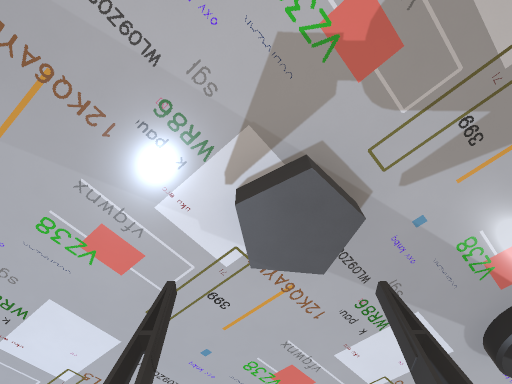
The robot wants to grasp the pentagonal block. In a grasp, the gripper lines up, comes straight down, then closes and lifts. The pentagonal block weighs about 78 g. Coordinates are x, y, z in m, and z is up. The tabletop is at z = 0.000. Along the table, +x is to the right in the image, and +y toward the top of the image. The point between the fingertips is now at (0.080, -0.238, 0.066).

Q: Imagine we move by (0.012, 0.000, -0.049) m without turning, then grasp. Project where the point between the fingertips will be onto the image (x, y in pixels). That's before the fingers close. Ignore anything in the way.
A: (290, 229)

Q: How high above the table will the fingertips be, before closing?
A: 0.017 m

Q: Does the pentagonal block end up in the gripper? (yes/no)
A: yes

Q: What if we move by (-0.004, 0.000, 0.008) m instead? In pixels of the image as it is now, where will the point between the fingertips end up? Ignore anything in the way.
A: (270, 299)

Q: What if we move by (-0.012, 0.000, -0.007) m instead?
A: (252, 277)

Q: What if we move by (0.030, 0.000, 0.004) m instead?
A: (339, 292)

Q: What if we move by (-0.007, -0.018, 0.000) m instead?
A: (262, 312)

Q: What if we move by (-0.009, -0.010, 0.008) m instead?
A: (258, 315)

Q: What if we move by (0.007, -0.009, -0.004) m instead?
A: (289, 294)
